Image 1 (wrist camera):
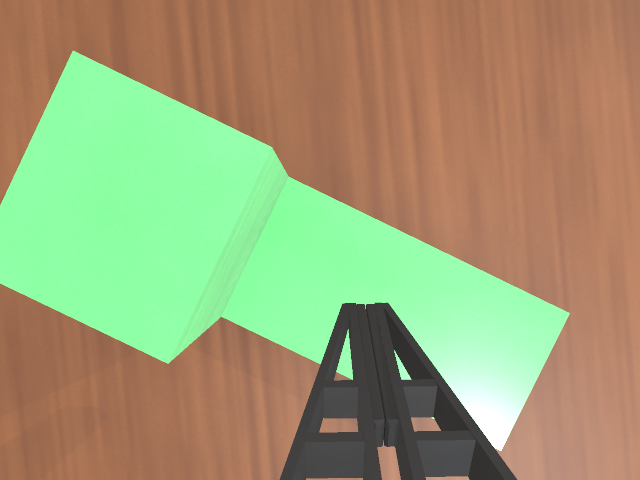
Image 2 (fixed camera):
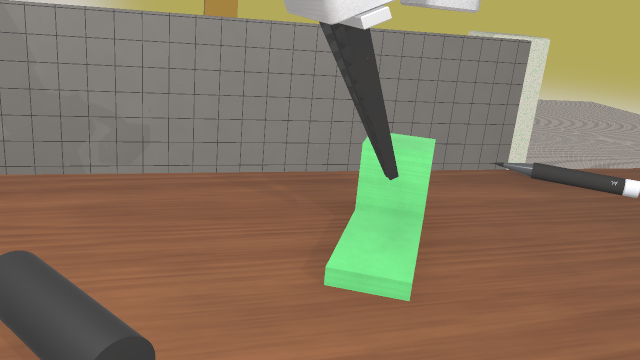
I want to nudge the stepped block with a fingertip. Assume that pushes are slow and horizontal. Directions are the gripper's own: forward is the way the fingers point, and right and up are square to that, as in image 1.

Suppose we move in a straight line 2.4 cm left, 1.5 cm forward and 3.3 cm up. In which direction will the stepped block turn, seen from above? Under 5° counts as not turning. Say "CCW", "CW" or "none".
CCW
